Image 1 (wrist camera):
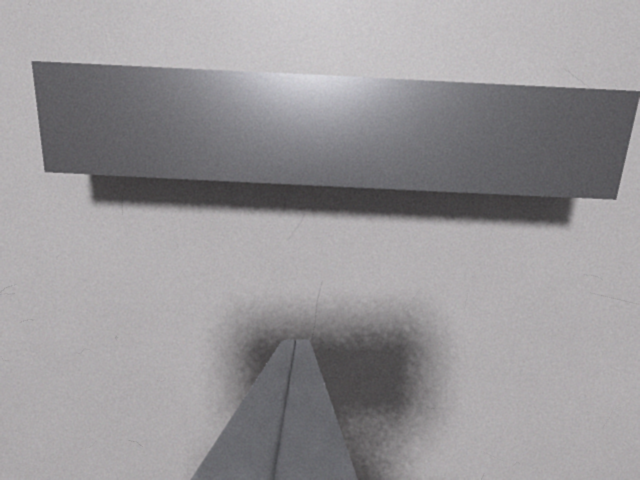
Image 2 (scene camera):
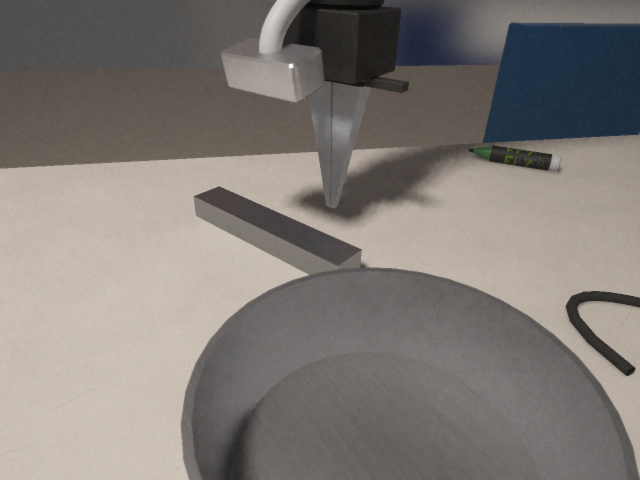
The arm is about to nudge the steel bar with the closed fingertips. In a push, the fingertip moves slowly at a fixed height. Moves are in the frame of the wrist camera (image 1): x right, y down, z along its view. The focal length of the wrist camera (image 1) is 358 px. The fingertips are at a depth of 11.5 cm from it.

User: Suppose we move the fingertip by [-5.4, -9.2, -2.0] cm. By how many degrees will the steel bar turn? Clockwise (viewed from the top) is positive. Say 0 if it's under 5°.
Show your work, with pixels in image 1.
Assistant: The push goes from [296, 345] to [84, 18].
In image 1, it goes mostly up.
The center of mass is at [333, 135].
The push's line passes left of the center of mass.
Pushing up, left of the center of mass, turns it clockwise.
Answer: 25
